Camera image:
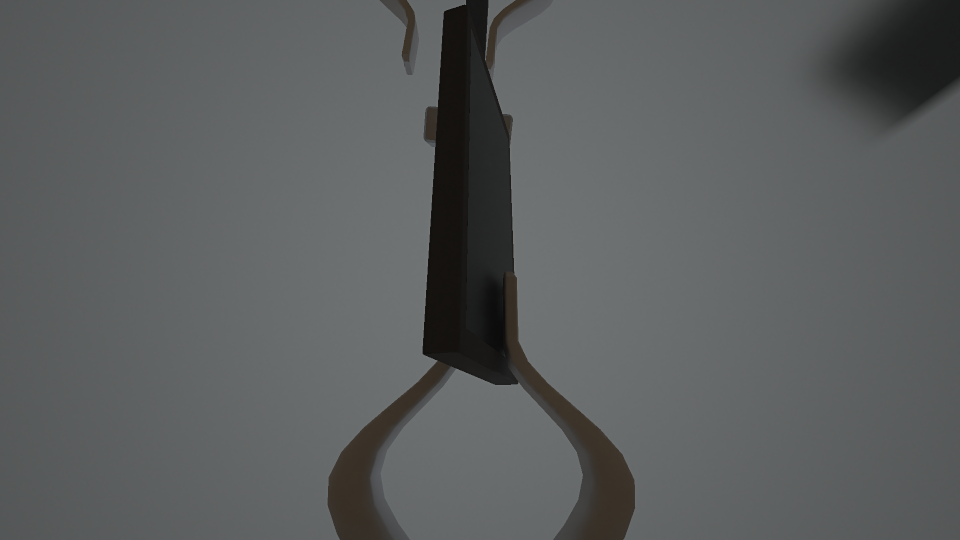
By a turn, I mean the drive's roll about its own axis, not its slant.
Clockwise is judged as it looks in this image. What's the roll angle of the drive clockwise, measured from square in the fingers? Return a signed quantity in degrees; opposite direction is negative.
-17
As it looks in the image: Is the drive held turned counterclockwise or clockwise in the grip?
Counterclockwise
